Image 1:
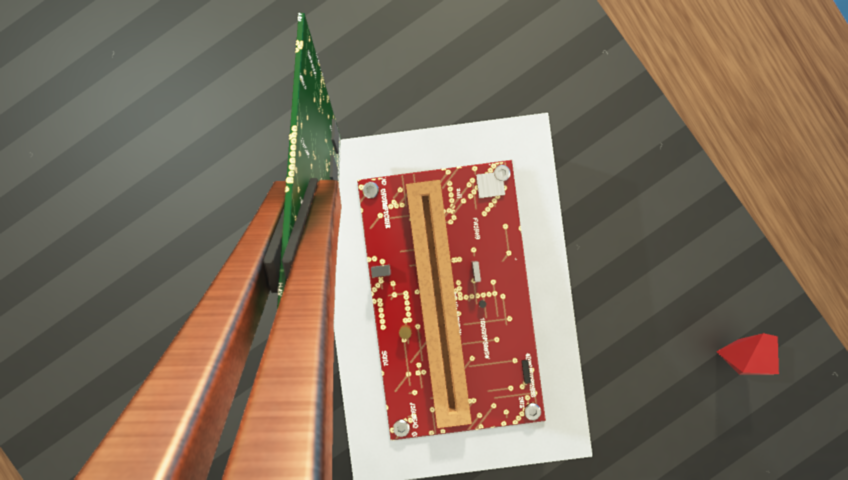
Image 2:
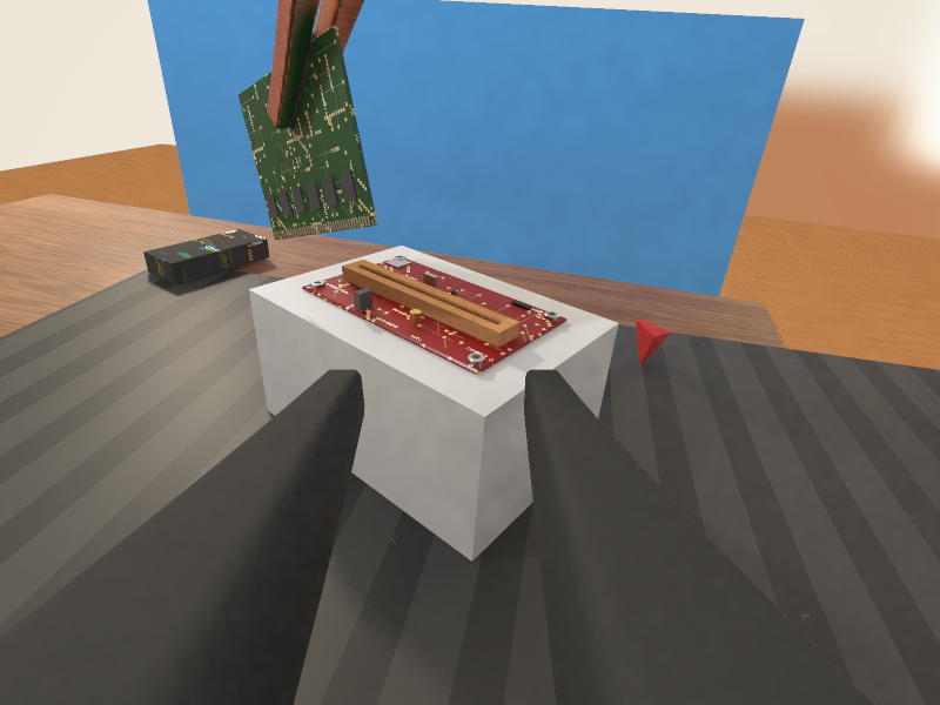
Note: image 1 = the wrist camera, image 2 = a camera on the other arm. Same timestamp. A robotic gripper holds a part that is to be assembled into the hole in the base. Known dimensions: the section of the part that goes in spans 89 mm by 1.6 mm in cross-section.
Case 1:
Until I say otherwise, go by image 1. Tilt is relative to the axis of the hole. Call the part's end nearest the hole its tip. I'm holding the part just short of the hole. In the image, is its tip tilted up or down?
Down
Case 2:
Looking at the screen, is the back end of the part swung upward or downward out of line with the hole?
upward
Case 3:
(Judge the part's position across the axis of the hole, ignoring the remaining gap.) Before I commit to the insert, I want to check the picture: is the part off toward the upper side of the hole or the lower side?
It's off toward the upper side in the picture.
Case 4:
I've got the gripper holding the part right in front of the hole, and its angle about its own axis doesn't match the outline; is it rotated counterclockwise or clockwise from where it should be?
It's rotated 6.3° clockwise from where it should be.
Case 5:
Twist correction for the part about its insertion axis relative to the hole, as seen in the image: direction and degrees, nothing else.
counterclockwise 6.3°
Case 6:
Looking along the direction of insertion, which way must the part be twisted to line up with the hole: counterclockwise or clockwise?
counterclockwise
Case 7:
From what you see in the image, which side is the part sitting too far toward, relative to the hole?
The left
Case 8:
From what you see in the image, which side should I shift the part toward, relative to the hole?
The right
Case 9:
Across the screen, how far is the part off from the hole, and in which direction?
38.2 mm to the left
